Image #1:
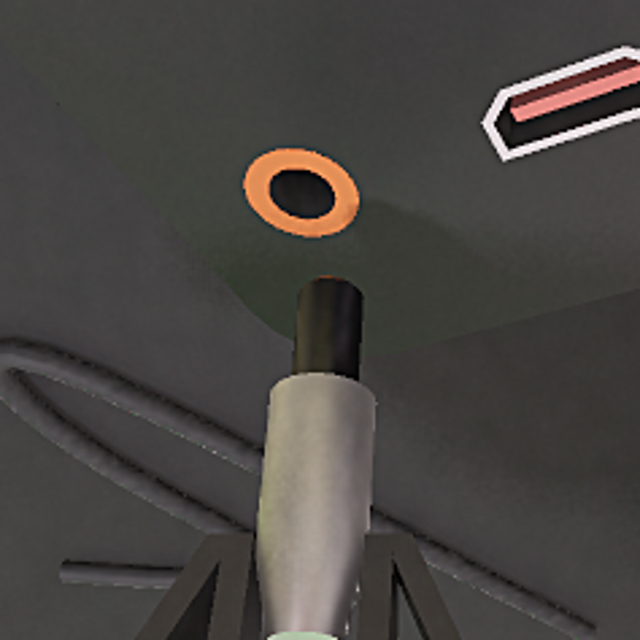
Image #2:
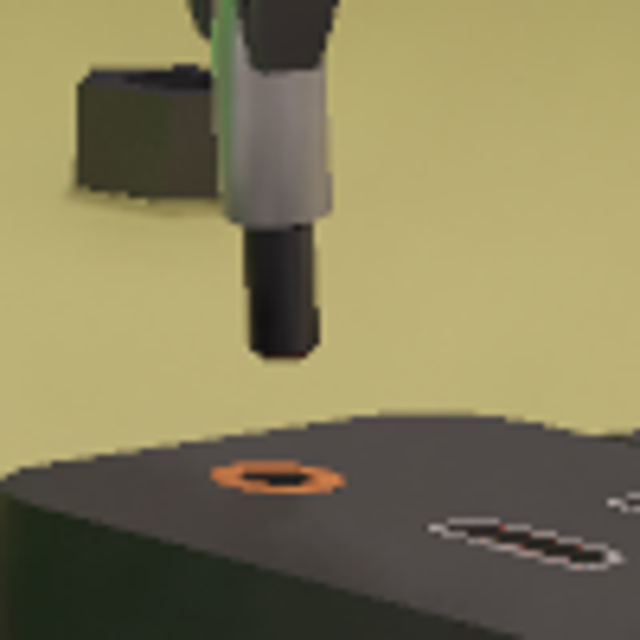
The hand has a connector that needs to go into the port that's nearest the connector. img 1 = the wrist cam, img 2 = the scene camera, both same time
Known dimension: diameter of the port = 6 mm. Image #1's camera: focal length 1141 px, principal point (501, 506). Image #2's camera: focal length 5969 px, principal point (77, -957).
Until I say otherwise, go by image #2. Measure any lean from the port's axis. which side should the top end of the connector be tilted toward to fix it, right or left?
right

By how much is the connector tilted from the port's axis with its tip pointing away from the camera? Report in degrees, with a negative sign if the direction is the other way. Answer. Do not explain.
5.5

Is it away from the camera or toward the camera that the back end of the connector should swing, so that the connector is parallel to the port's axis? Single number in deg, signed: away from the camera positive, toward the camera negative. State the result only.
5.5

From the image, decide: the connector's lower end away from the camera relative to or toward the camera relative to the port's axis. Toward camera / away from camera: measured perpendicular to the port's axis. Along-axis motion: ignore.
toward

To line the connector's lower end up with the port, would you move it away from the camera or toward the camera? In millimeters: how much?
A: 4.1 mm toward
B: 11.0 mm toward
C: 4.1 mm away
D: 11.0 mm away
C
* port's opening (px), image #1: (302, 194)
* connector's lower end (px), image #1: (332, 289)
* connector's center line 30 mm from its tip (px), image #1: (306, 621)
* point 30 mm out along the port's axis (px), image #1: (242, 472)
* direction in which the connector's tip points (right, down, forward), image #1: [0.00, -0.90, 0.43]
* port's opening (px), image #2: (277, 478)
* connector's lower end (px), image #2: (284, 355)
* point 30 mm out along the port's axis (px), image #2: (292, 83)
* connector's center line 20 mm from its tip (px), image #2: (270, 94)
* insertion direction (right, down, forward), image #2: [-0.04, 1.00, -0.03]
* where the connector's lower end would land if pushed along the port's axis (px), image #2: (279, 489)
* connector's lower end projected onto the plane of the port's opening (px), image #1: (347, 206)

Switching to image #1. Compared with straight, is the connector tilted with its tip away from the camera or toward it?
It's tilted with its tip toward the camera.

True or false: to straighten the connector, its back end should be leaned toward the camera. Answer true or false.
true
